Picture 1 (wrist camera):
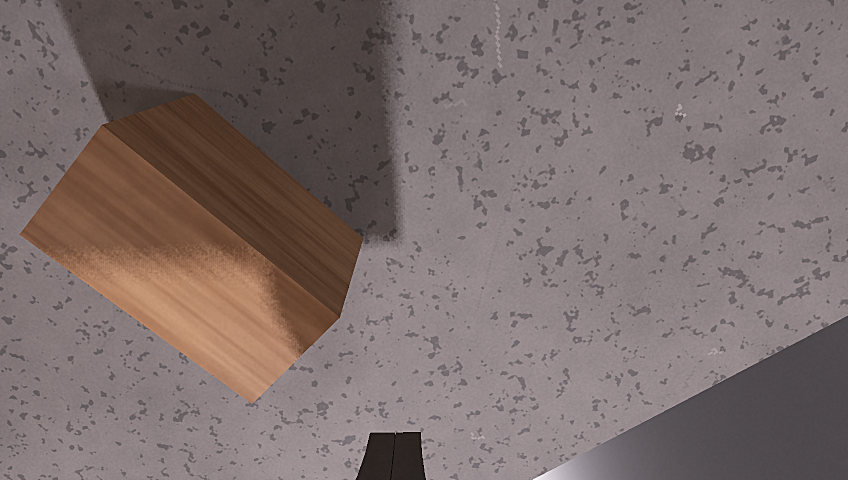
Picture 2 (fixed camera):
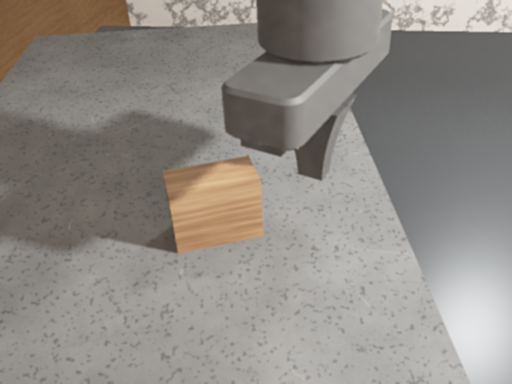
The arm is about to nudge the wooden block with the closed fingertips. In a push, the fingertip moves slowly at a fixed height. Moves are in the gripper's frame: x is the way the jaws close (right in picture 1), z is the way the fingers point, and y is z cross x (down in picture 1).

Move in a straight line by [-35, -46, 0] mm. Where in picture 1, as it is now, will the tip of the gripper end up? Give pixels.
[222, 285]

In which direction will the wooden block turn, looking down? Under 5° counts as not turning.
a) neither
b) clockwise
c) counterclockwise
a
